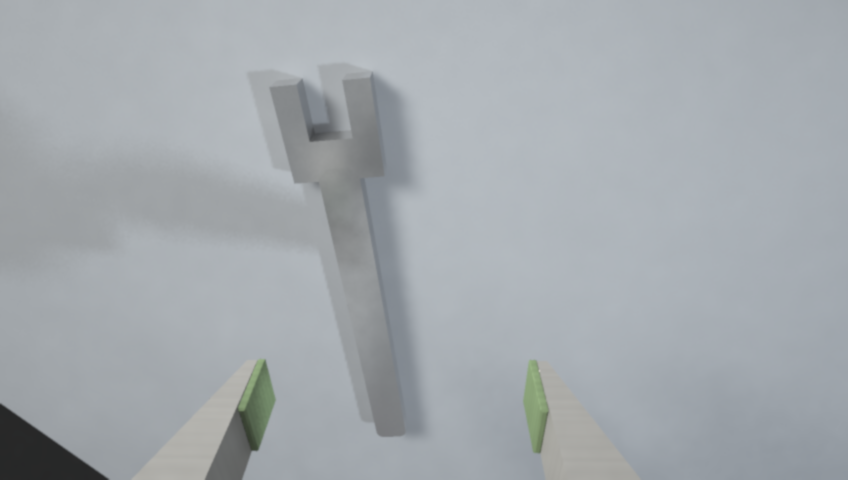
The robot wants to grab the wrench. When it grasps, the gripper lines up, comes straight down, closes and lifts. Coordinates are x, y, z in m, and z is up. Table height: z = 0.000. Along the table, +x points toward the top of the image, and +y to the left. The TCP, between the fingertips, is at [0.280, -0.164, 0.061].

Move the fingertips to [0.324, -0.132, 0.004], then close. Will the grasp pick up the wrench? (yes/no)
yes
